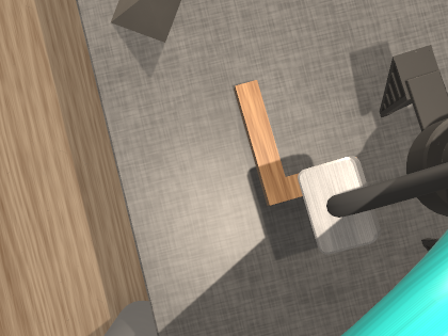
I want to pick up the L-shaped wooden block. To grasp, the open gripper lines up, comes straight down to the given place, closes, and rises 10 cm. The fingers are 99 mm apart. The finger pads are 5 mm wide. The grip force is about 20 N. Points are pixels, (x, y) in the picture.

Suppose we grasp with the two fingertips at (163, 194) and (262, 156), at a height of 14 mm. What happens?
A finger hits the L-shaped wooden block on the way in.
